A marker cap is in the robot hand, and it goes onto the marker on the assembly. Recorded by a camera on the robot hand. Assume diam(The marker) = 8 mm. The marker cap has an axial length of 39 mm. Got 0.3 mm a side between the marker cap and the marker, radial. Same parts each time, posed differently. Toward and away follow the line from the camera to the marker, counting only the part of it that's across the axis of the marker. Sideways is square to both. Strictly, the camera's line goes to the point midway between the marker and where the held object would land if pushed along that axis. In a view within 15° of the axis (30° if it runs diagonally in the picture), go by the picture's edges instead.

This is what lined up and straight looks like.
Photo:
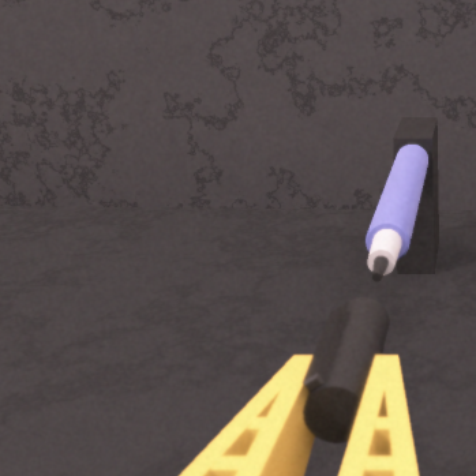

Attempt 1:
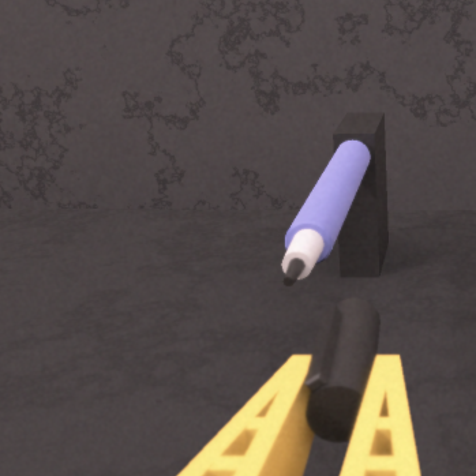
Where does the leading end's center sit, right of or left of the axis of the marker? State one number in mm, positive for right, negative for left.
17.0
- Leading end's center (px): [354, 321]
